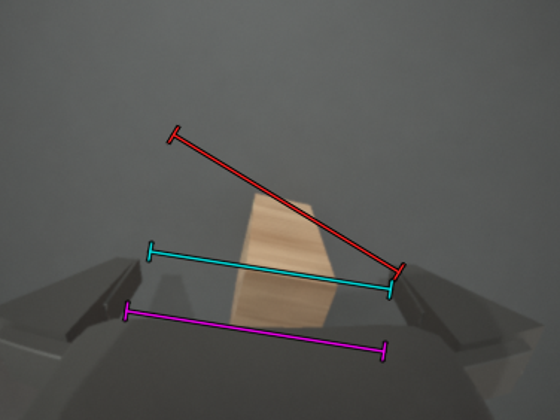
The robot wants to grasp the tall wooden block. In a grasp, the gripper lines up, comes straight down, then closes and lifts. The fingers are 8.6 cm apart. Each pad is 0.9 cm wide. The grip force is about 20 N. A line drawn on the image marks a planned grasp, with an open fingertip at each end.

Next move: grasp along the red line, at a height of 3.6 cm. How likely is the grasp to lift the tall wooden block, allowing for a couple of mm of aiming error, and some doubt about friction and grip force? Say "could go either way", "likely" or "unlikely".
unlikely
